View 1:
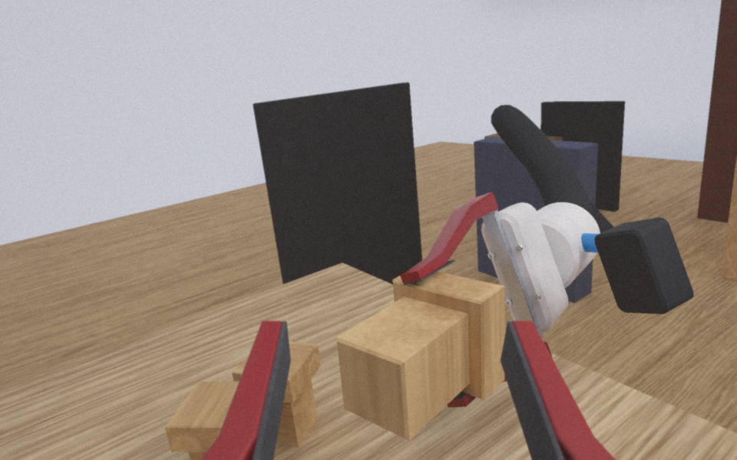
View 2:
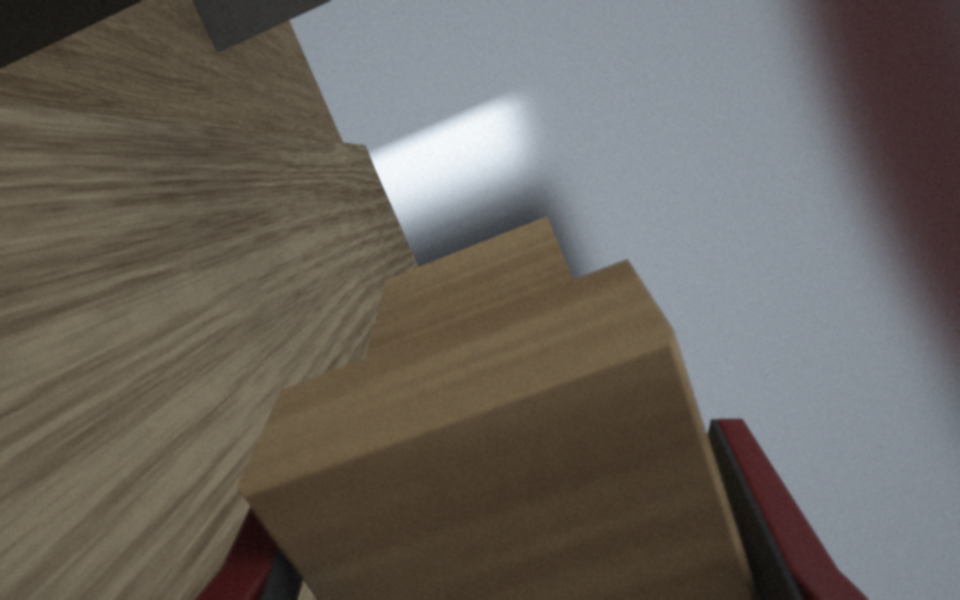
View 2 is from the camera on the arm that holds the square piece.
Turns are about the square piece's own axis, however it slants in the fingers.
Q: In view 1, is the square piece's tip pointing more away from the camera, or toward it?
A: Toward

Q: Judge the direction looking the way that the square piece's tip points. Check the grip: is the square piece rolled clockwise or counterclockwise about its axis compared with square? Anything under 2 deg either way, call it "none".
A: Counterclockwise

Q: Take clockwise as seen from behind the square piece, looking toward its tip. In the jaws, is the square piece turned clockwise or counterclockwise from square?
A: Counterclockwise
